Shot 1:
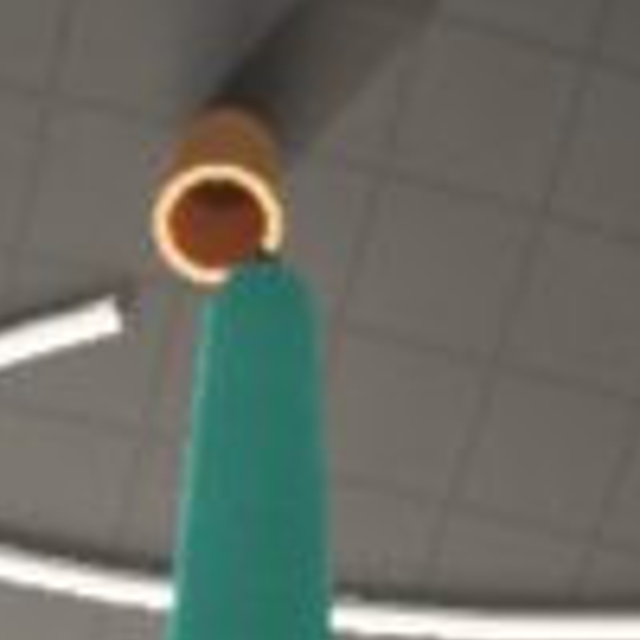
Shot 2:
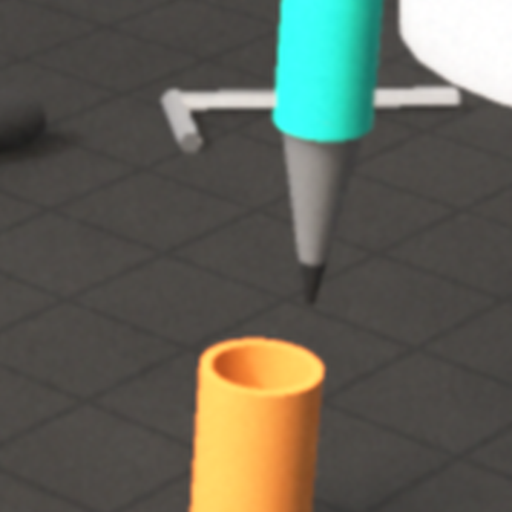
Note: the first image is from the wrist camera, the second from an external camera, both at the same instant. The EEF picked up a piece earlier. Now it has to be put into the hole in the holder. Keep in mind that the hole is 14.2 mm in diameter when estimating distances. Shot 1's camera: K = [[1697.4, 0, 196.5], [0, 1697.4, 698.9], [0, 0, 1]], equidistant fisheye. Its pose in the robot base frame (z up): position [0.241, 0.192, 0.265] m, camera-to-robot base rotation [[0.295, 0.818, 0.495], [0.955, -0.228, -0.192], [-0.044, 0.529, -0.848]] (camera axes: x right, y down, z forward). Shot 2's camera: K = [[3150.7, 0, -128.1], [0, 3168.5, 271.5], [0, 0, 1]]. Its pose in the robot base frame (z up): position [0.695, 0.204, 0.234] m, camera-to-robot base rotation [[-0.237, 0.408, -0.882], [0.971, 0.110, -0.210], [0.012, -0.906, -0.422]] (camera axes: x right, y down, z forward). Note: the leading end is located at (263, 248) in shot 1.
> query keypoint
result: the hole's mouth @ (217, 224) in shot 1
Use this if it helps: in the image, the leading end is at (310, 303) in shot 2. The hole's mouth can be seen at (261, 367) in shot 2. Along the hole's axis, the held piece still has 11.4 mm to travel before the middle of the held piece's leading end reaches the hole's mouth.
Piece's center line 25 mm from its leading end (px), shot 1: (261, 310)
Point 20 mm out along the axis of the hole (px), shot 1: (212, 267)
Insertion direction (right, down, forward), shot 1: [0.04, -0.53, 0.85]
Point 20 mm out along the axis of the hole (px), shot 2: (271, 235)
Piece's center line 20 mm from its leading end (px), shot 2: (320, 167)
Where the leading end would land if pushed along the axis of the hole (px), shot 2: (304, 378)
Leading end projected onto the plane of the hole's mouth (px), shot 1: (264, 225)
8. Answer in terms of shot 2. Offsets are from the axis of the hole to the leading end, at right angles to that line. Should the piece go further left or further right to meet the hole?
left
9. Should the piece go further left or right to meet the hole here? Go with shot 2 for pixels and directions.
left
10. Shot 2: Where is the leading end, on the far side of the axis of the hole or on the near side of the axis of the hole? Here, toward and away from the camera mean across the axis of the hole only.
Near side
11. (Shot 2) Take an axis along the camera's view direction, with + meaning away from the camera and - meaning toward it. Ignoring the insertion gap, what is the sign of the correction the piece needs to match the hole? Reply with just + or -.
+
